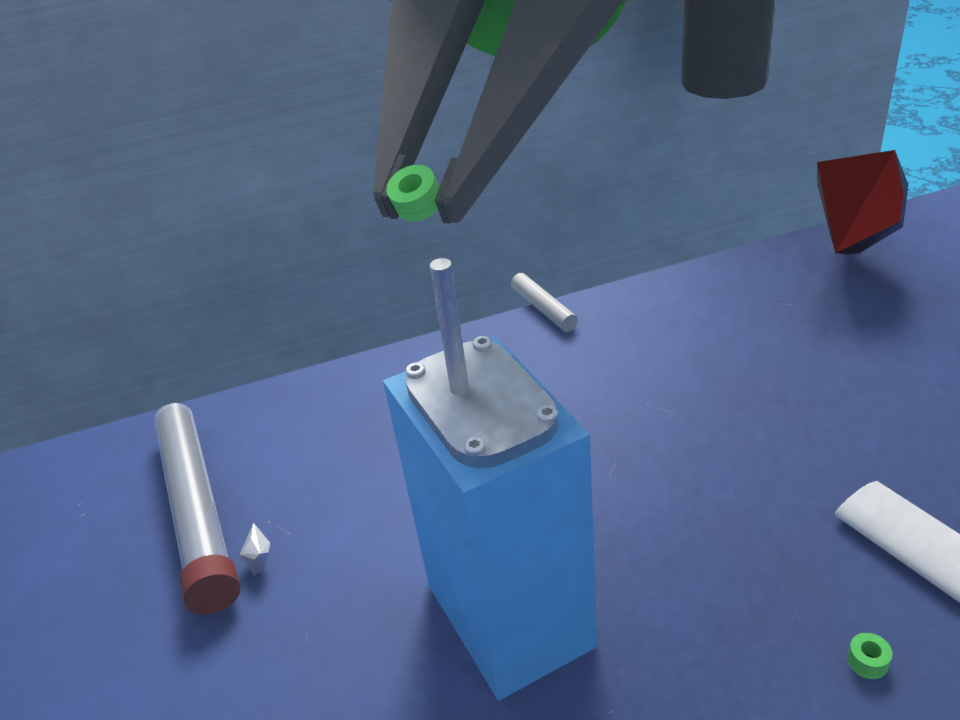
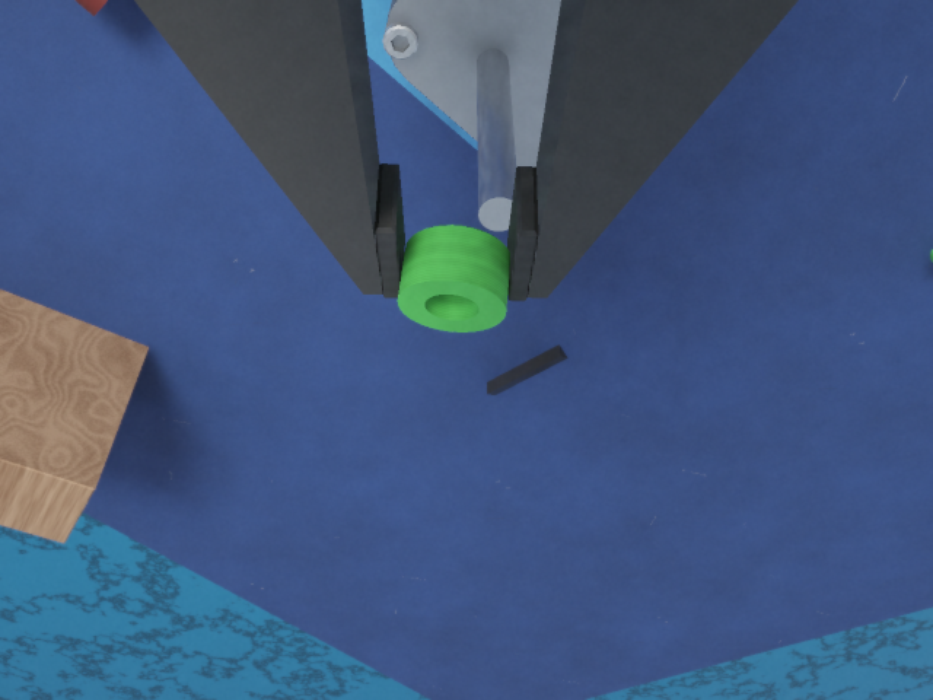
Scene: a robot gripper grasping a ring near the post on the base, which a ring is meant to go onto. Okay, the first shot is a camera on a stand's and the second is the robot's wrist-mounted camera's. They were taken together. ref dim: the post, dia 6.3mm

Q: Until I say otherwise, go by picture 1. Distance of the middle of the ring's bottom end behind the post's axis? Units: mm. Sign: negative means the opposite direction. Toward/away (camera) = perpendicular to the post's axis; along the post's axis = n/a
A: +7.8

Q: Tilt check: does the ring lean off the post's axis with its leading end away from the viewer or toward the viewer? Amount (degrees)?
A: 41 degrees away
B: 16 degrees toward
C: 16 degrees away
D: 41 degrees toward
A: C

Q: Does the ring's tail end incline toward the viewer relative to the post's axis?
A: yes

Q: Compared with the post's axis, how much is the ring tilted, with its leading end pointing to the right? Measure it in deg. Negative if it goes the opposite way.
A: +13

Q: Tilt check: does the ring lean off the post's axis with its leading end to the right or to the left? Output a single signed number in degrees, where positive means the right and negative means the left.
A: +13
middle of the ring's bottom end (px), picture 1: (420, 203)
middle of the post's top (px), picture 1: (440, 264)
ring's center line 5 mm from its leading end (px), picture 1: (414, 191)
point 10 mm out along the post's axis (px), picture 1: (435, 234)
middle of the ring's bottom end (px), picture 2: (458, 253)
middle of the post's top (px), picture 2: (499, 214)
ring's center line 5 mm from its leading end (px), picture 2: (454, 286)
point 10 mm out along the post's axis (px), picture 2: (500, 256)
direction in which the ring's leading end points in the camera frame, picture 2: [0.10, -0.90, 0.42]
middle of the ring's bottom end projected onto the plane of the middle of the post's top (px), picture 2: (459, 182)
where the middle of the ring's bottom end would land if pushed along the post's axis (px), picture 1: (428, 251)

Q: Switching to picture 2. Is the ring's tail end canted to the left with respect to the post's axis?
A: yes

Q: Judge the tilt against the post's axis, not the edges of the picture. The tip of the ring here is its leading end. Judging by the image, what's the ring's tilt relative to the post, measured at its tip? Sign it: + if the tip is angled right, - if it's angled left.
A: 6°
